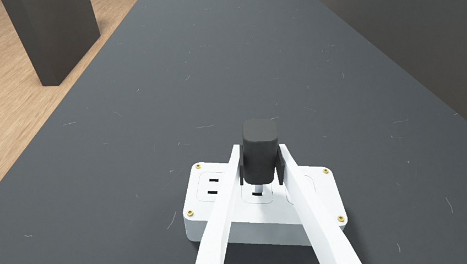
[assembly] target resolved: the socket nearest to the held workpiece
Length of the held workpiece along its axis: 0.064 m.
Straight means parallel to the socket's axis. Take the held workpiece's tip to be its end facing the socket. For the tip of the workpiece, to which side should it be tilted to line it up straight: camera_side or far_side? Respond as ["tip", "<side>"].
["tip", "camera_side"]
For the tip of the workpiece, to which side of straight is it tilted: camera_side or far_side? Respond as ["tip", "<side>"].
["tip", "far_side"]
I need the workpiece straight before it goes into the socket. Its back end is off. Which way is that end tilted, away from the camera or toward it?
Toward the camera.
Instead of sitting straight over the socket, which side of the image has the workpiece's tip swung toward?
Right
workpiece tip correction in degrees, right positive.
-3.2
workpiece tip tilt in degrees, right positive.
3.2
